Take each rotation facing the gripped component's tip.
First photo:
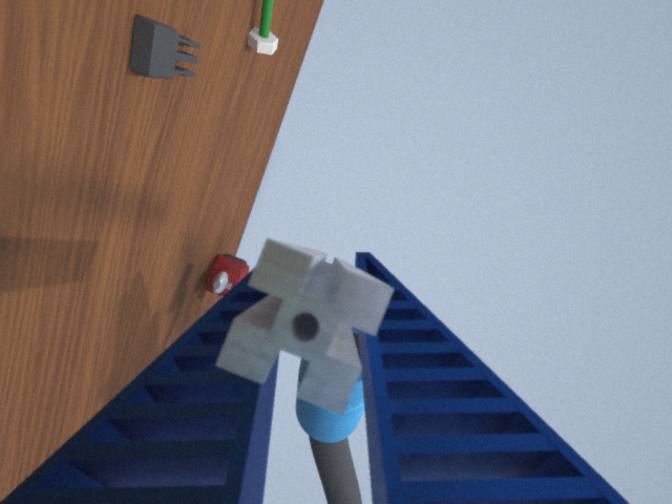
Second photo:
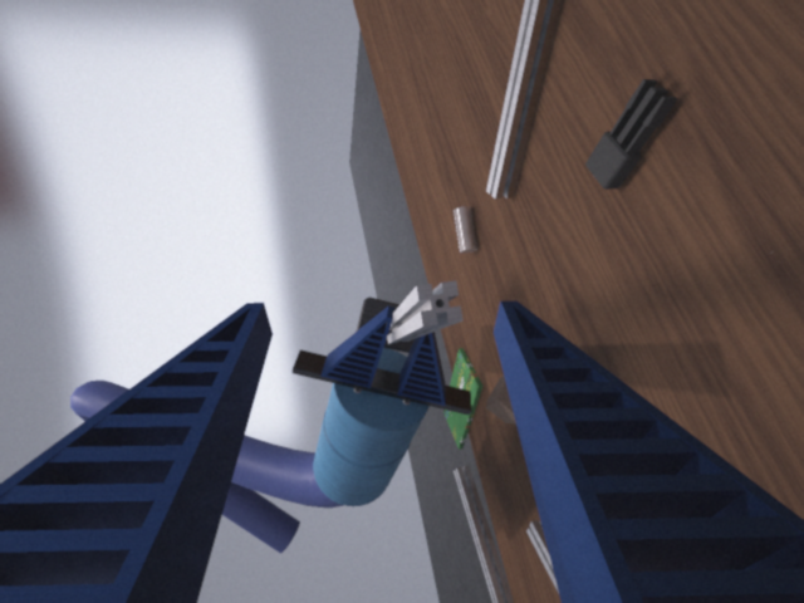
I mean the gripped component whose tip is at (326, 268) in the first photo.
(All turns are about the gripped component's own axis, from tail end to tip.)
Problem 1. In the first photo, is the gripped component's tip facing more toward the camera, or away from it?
away
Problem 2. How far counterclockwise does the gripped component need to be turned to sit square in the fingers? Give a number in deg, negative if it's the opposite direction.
-22
